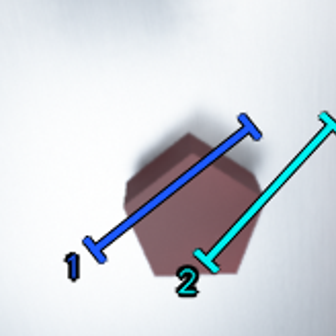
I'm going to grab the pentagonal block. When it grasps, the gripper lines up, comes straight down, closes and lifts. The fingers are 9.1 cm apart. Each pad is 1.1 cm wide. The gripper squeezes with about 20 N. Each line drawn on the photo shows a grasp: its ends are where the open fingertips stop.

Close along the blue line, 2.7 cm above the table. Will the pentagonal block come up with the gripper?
Yes
